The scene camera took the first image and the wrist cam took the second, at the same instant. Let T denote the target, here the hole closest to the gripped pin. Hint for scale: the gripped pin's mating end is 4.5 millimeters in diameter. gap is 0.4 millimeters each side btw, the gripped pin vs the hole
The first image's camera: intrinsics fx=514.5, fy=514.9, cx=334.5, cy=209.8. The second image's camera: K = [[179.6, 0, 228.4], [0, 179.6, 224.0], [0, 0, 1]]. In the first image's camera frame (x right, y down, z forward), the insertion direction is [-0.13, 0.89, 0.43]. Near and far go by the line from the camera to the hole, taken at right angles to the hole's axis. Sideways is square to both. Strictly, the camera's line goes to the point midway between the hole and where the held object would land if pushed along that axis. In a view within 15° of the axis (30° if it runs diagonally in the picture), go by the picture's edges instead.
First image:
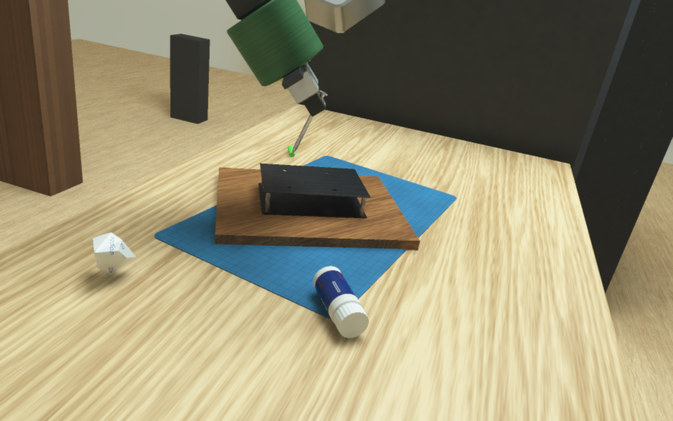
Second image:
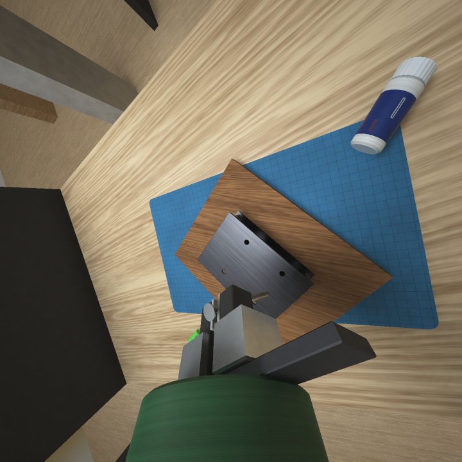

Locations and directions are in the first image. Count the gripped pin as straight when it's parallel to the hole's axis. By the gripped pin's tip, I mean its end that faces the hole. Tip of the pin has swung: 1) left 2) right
1
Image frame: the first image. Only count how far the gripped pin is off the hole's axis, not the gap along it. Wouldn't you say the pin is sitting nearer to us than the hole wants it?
No
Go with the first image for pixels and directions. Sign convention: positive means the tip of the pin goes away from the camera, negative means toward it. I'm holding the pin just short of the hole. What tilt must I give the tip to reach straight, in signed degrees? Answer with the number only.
2
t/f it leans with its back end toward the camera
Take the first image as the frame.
false
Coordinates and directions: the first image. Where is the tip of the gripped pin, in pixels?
(291, 154)
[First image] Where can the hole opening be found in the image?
(289, 187)
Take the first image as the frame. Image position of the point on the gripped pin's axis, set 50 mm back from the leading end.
(313, 112)
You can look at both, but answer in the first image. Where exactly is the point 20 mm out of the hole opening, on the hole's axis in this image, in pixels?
(290, 170)
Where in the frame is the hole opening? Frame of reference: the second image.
(282, 273)
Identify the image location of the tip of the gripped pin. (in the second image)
(269, 292)
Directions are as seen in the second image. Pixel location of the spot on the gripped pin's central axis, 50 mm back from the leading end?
(234, 304)
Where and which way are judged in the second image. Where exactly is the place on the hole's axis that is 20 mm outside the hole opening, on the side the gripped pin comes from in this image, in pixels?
(278, 281)
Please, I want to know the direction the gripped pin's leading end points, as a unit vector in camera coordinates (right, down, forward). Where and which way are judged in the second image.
[0.66, 0.12, 0.74]
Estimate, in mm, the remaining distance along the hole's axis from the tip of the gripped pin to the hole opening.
35.4 mm
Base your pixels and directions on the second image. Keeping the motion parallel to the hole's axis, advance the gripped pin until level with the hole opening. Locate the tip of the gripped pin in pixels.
(278, 277)
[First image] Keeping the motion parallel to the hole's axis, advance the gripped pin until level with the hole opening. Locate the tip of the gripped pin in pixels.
(288, 184)
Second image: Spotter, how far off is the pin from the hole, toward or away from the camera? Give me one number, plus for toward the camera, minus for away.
-6.0 mm
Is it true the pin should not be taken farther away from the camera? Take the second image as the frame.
Yes
